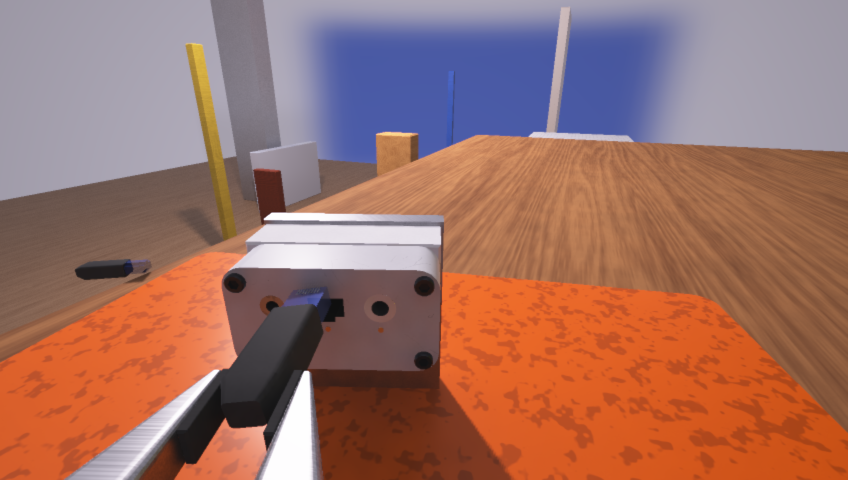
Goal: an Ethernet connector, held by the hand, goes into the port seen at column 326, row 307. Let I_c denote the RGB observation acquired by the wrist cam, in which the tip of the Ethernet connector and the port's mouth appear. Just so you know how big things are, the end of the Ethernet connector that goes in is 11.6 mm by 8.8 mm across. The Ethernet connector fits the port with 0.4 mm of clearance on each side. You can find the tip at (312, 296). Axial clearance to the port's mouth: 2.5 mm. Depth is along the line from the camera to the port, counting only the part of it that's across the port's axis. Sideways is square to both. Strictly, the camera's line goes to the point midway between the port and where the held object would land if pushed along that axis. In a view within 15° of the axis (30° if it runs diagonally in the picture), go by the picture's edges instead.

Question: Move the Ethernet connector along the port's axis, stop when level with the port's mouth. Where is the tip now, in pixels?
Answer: (314, 292)

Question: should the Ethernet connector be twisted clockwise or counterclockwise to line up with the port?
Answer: clockwise

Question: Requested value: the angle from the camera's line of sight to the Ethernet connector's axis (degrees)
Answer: 34

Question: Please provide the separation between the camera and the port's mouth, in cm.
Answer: 14.0 cm

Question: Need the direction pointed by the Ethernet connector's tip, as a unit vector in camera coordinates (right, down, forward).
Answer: [0.02, -0.37, 0.93]

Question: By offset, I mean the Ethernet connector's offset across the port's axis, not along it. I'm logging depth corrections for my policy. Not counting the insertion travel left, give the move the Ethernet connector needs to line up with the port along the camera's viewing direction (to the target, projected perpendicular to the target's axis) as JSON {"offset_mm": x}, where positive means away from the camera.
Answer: {"offset_mm": 3.4}
